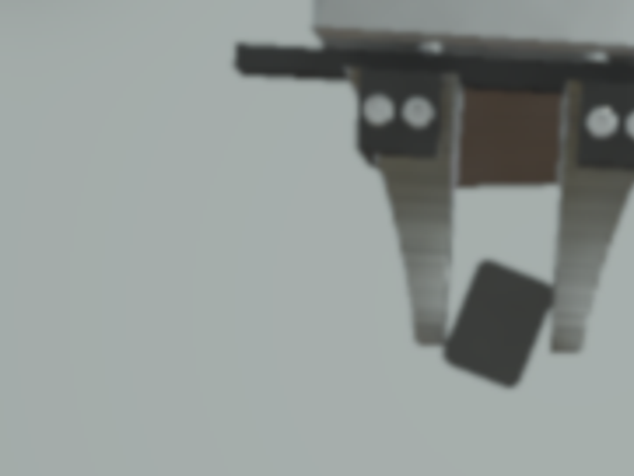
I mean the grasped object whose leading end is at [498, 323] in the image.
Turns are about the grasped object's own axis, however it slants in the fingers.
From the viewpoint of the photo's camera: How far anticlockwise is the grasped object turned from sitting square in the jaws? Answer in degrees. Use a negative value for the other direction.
-18.7
